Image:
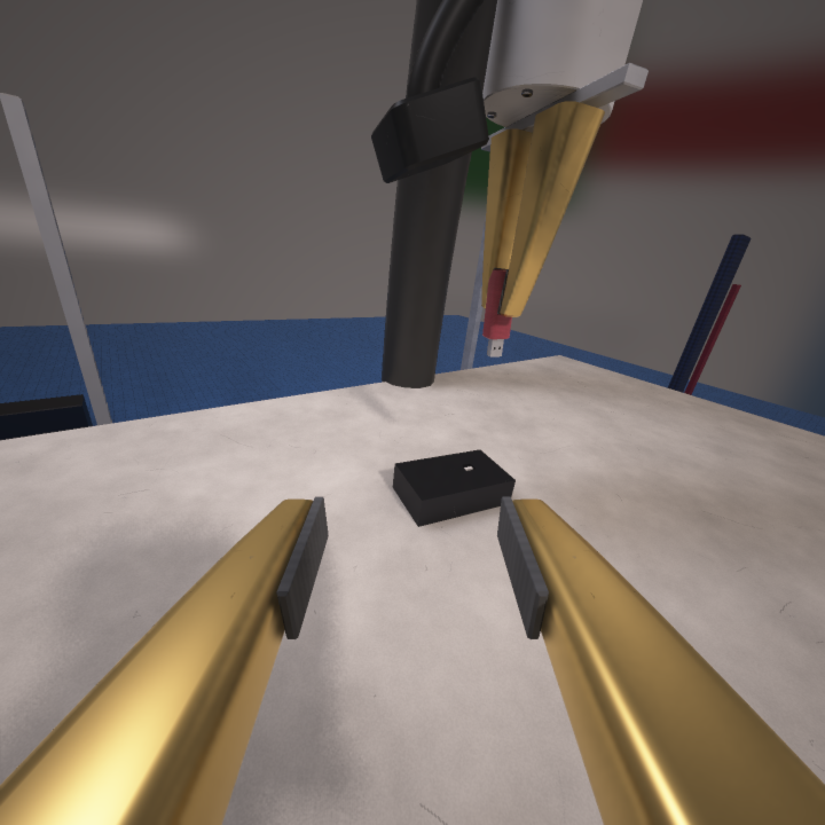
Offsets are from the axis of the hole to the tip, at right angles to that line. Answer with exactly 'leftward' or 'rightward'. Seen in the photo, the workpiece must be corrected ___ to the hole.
leftward

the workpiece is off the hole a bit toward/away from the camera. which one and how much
away, 3 mm

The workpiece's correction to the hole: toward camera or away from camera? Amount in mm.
Toward camera, 3 mm.

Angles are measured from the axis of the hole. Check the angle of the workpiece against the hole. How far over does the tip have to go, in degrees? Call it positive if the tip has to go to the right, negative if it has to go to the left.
-4°
